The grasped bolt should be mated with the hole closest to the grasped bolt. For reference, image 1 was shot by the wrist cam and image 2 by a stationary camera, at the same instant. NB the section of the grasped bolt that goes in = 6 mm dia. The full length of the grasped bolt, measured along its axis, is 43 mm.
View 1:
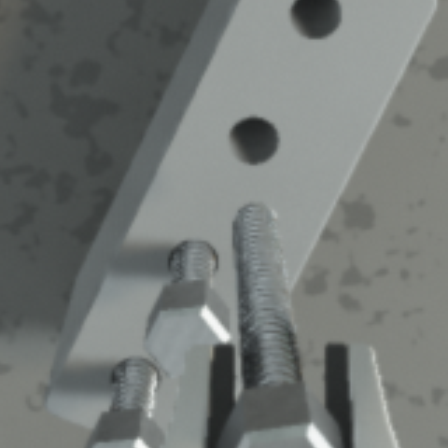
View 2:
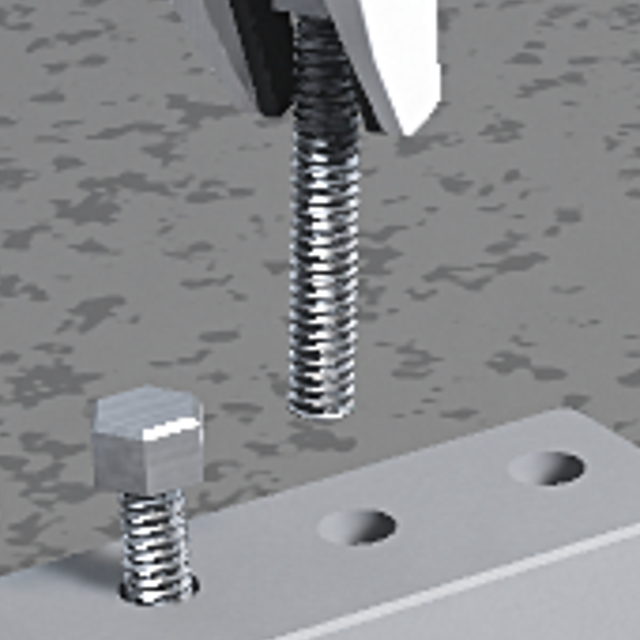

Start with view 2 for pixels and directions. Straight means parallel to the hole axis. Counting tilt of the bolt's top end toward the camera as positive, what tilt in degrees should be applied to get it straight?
2°

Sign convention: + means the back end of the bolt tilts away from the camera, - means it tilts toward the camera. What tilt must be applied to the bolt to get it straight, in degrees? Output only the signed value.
-2

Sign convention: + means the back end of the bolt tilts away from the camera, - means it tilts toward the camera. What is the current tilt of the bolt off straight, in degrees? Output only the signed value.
+2

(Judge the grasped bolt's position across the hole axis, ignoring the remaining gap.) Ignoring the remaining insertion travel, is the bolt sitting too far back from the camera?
No.

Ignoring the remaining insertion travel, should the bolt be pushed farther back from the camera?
Yes.

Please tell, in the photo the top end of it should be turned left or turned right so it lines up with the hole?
left

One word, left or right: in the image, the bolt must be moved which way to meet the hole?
right

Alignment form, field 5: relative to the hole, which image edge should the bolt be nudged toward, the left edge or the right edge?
Right edge
